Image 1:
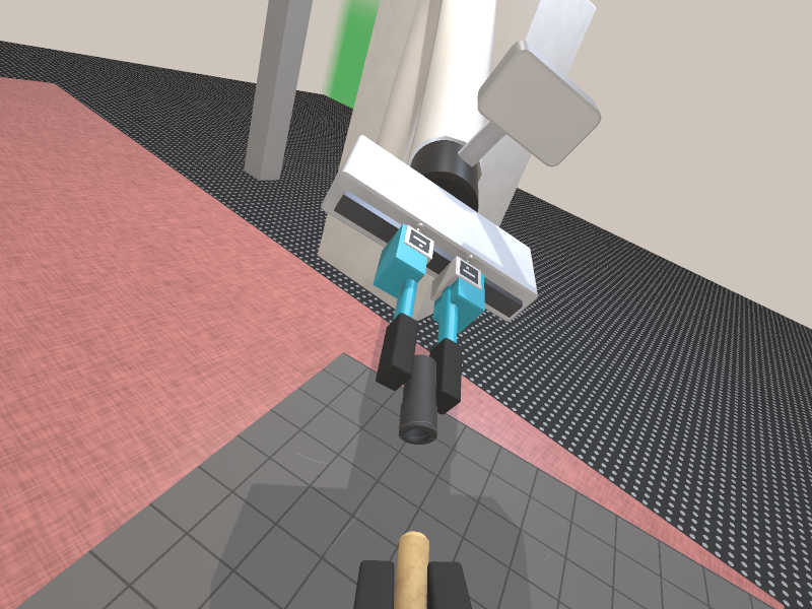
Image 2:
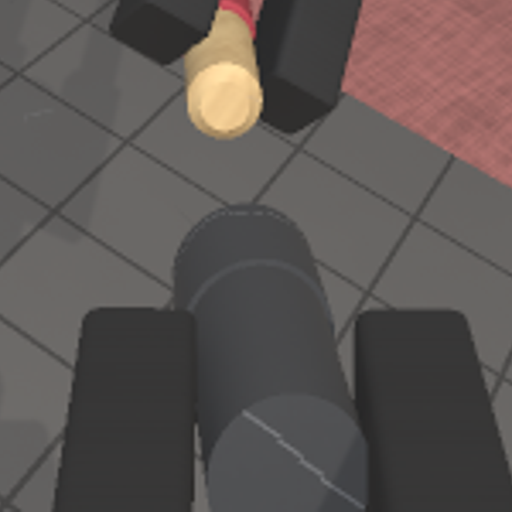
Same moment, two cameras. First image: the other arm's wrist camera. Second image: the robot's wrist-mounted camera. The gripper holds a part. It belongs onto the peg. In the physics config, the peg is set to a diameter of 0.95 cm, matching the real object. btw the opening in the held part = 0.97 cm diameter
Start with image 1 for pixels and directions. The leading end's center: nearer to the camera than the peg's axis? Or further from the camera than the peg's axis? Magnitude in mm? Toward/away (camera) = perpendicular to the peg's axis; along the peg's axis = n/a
2 mm further

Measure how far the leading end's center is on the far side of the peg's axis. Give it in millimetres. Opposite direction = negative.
2

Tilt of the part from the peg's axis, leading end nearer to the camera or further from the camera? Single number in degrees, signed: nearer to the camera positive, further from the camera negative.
-3

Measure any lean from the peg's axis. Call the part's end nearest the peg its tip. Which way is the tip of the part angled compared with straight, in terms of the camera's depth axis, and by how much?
Away from the camera, 3°

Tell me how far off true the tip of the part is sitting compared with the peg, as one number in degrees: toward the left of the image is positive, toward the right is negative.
-2°

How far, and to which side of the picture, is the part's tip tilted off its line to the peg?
2° to the right
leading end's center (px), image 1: (417, 435)
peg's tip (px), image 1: (414, 535)
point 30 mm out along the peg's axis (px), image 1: (420, 448)
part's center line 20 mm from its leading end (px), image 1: (419, 390)
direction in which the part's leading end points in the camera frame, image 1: [-0.05, 0.71, -0.70]
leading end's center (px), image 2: (243, 274)
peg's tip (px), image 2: (225, 106)
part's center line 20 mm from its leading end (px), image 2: (268, 385)
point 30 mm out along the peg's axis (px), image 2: (237, 221)
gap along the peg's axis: 36 mm
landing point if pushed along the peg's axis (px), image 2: (226, 125)
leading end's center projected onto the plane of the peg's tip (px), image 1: (410, 537)
